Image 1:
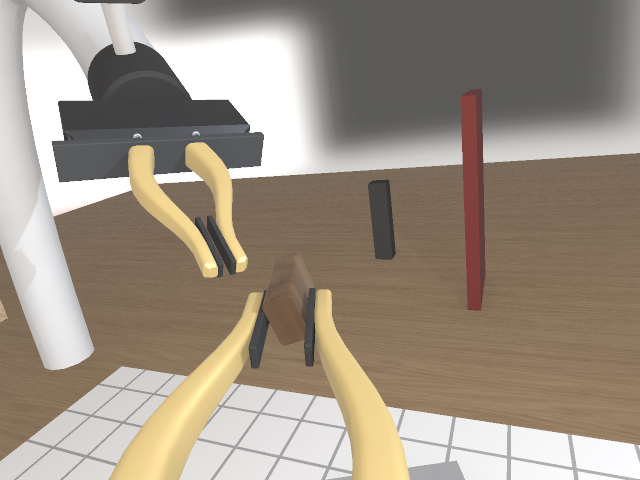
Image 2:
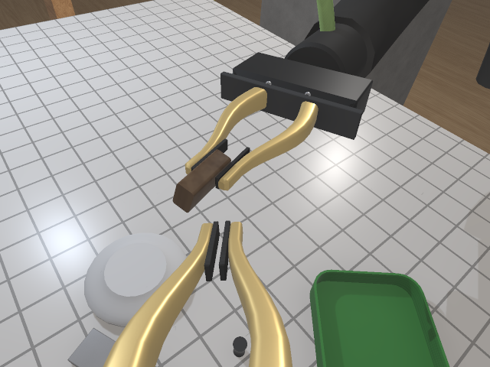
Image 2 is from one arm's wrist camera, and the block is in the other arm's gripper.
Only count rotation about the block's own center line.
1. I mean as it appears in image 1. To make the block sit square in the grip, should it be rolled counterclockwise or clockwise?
clockwise
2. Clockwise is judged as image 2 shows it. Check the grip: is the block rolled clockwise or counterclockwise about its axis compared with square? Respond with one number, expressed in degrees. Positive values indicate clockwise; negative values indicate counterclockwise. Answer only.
19
